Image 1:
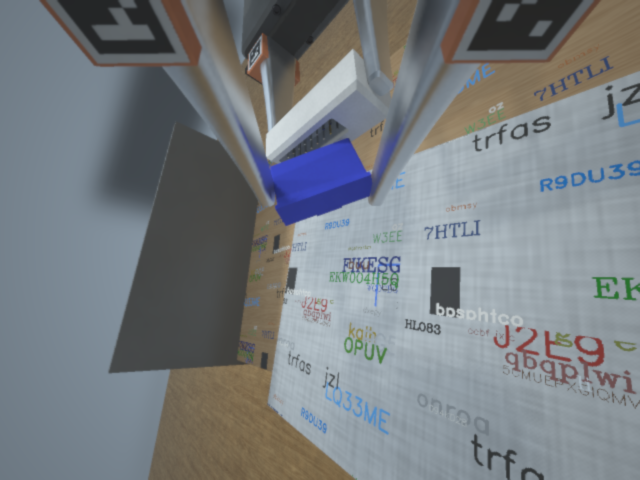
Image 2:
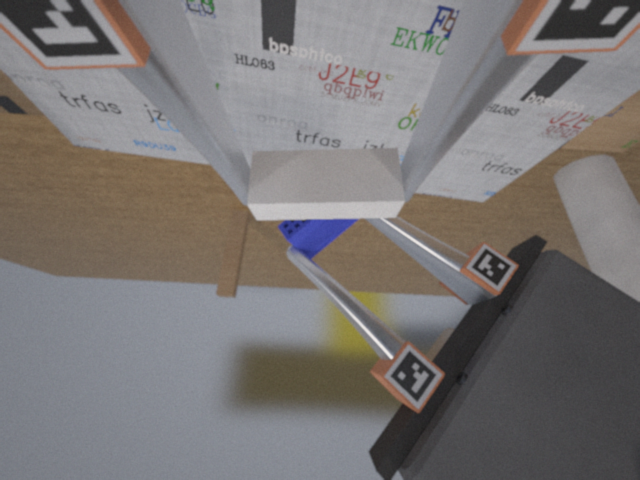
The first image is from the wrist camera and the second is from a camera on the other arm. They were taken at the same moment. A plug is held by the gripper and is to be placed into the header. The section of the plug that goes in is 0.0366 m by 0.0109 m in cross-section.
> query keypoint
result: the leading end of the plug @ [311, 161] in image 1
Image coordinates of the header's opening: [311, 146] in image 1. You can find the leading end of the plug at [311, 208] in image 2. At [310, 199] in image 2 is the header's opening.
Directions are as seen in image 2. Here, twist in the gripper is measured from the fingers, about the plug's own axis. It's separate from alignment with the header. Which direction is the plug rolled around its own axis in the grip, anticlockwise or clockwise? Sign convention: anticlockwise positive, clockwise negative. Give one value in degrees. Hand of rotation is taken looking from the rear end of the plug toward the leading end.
+14

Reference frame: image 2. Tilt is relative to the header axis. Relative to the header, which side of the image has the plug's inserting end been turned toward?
Left

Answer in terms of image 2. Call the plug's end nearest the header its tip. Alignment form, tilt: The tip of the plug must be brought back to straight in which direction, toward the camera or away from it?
The tip must be brought back 7° toward the camera.

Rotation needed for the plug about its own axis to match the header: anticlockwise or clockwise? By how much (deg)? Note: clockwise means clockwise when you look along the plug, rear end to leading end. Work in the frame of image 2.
35 deg anticlockwise
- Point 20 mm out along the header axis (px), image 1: [313, 185]
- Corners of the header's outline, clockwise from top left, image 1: [278, 160], [331, 117], [349, 130], [295, 168]
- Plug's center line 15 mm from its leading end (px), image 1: [319, 183]
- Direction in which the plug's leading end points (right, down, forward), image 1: [-0.23, -0.79, 0.57]
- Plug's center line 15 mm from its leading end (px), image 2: [323, 222]
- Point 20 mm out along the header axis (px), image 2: [313, 218]
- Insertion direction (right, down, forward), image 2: [-0.03, -0.34, -0.94]
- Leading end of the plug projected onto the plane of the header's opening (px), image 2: [310, 199]
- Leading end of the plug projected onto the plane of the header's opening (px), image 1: [311, 146]
